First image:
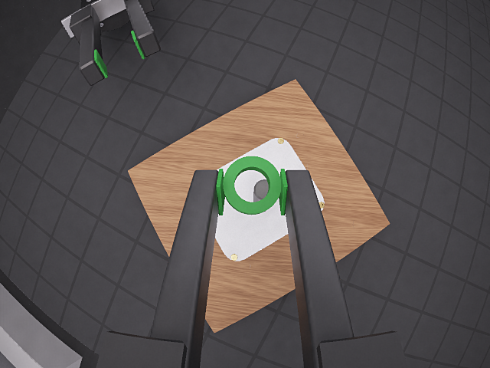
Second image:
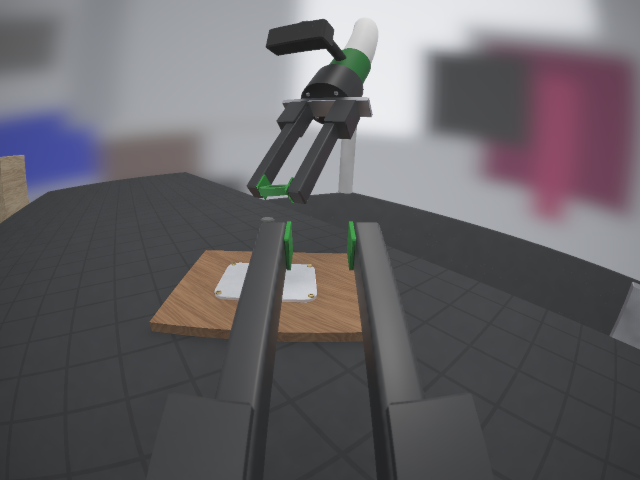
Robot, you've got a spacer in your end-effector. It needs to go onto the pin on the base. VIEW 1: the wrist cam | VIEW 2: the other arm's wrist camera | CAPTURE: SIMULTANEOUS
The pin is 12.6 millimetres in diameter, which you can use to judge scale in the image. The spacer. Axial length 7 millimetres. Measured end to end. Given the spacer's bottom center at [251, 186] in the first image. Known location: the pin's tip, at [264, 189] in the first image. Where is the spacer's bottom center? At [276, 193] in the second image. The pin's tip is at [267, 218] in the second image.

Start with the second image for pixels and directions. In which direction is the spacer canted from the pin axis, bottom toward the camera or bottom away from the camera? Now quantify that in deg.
3 deg toward
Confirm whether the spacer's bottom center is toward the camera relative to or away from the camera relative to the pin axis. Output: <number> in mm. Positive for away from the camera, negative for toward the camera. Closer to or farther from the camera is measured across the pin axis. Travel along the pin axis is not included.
-2
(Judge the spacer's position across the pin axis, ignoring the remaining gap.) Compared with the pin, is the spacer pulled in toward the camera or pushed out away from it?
Pulled in
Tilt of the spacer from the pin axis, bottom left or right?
Right
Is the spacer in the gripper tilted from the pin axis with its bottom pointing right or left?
Right
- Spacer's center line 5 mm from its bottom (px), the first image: [252, 184]
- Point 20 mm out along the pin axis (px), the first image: [266, 182]
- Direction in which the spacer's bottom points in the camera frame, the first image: [-0.08, 0.19, 0.98]
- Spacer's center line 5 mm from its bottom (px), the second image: [275, 188]
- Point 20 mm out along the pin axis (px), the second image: [267, 196]
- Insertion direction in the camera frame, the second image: [-0.04, 0.95, 0.32]
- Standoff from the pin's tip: 23 mm
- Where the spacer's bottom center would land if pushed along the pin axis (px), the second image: [275, 219]
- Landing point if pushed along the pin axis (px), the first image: [251, 194]
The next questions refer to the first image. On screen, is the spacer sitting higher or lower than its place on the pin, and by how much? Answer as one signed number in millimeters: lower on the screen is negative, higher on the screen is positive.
-3 mm
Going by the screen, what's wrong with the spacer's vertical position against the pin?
It's low
